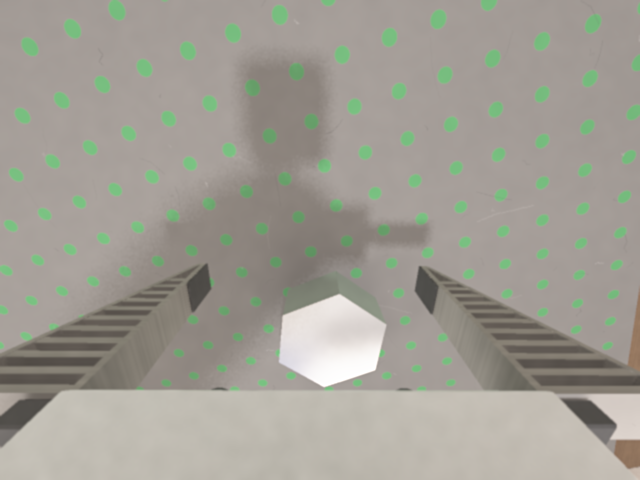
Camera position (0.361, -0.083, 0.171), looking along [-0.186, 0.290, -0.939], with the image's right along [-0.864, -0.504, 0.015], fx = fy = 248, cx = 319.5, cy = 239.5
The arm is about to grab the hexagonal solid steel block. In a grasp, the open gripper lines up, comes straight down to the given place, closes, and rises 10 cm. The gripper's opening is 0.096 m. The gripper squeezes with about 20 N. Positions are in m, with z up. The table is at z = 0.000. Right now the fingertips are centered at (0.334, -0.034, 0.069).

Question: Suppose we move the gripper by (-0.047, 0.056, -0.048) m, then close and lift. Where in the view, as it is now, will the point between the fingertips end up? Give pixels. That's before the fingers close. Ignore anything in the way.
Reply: (331, 331)

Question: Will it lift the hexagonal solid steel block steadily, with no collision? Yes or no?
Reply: Yes

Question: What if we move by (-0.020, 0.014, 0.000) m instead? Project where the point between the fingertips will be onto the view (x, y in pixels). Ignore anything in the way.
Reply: (335, 316)

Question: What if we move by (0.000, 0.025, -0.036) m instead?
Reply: (294, 280)

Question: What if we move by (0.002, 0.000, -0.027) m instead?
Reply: (310, 253)
